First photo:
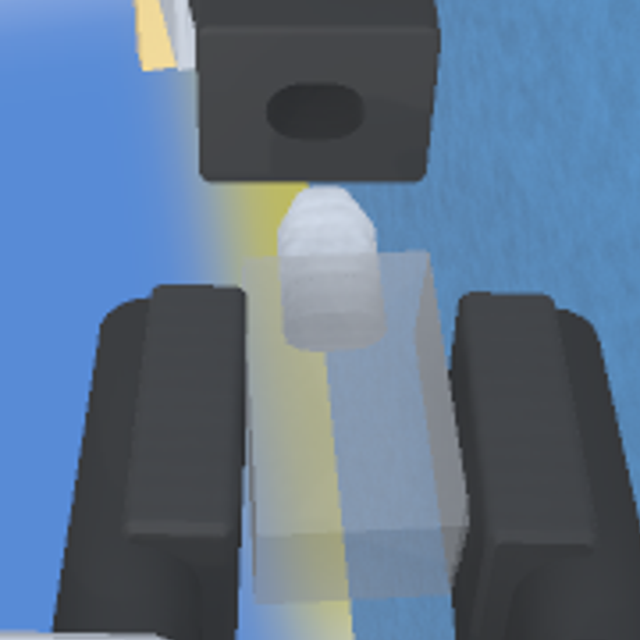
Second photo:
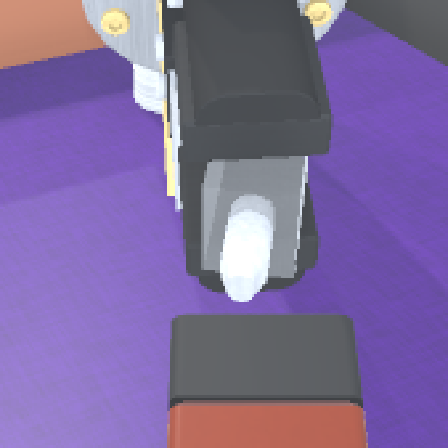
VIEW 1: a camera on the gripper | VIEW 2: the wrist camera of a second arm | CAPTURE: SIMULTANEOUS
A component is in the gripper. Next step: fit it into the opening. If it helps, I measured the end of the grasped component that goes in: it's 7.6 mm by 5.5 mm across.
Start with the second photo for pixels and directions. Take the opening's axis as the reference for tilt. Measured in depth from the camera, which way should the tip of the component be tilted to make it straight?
Away from the camera

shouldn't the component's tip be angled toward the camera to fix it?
no

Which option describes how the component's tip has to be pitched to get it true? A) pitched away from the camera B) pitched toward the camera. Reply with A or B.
A

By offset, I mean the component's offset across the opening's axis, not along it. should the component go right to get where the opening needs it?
yes

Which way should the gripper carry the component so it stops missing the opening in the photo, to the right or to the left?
It should carry it to the right.

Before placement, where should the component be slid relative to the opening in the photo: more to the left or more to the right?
It should be slid more to the right.

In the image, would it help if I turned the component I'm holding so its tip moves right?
Yes

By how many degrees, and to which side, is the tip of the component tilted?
7.9° to the left

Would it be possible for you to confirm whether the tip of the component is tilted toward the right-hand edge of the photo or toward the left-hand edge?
It is tilted toward the left-hand edge.
